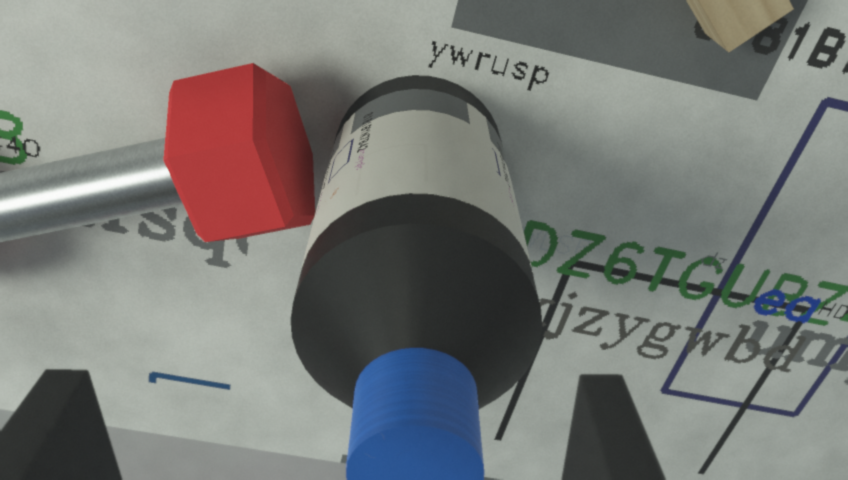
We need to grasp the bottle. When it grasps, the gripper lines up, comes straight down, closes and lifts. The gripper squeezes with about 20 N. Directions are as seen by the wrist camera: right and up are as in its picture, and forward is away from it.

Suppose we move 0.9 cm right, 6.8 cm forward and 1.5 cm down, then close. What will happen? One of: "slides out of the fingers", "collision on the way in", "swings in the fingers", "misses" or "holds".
holds

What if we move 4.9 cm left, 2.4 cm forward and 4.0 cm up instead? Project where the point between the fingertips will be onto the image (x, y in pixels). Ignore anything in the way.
(61, 153)

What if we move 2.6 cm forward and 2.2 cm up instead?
(357, 259)

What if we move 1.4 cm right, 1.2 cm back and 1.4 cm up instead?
(448, 343)

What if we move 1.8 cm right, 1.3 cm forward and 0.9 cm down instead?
(467, 471)
